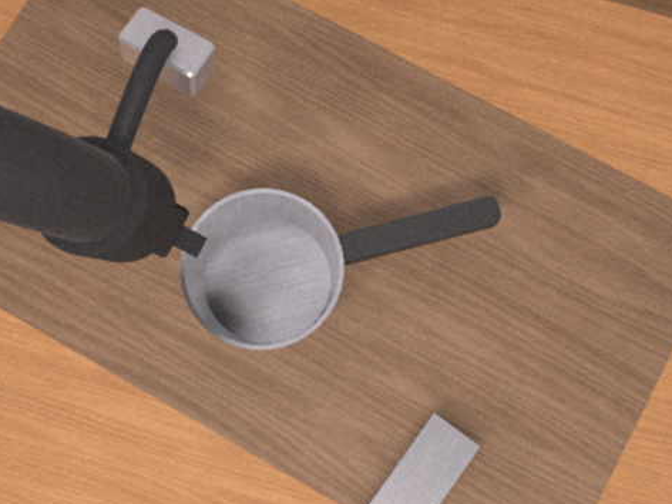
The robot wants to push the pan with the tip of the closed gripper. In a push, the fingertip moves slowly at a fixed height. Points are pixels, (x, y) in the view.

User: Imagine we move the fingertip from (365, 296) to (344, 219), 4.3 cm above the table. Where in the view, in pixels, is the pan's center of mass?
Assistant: (277, 273)

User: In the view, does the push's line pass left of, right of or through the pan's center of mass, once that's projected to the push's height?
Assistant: Right of it

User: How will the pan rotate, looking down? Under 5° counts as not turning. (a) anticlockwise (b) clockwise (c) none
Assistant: a
